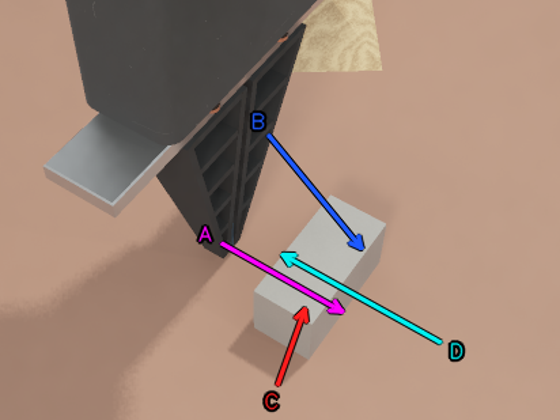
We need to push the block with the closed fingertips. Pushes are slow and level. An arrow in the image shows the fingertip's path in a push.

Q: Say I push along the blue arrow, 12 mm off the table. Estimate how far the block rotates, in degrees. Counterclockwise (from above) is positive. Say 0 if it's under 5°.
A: -40
